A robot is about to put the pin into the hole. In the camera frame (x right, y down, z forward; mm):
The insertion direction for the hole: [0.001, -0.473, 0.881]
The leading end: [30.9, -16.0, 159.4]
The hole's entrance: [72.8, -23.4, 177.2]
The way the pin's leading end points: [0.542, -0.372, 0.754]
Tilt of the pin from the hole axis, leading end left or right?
right
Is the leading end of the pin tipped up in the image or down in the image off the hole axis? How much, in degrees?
down, 2 degrees
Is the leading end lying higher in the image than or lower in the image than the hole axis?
higher
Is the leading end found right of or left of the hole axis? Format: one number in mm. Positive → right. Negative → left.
-41.8
